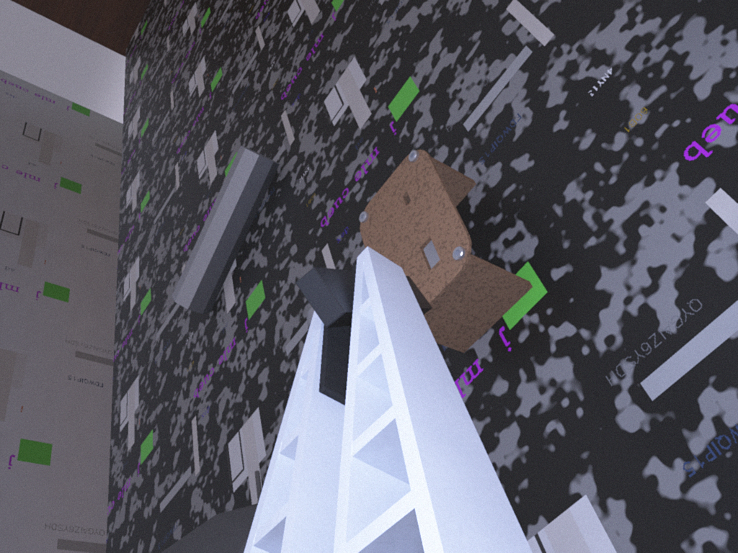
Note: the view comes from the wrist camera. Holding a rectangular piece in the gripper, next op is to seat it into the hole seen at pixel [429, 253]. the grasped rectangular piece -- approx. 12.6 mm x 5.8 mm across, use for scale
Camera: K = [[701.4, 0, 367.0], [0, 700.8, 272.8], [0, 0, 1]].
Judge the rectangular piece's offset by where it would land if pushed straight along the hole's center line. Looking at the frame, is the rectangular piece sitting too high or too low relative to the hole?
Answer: Too low

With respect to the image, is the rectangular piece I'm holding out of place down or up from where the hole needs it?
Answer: down

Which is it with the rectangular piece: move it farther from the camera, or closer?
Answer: Move it farther from the camera, 26.0 mm.

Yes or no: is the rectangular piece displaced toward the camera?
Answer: Yes

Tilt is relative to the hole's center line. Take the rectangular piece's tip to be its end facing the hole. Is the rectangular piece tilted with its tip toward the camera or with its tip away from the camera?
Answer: It's tilted 38.1° with its tip away from the camera.

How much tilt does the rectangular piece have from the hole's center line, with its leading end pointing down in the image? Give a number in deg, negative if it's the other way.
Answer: -4.6

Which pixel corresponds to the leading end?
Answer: (414, 297)

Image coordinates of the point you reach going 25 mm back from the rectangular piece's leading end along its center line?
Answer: (388, 297)

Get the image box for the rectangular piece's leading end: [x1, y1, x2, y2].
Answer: [395, 276, 432, 318]

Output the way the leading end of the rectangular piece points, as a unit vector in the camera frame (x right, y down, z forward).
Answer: [0.35, 0.03, 0.94]

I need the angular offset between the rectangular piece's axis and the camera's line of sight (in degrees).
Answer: 16.8

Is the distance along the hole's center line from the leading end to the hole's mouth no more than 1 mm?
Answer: no

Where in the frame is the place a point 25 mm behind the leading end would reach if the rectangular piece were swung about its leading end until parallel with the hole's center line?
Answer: (350, 272)

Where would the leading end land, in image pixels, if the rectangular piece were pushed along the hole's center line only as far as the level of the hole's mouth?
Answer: (454, 313)
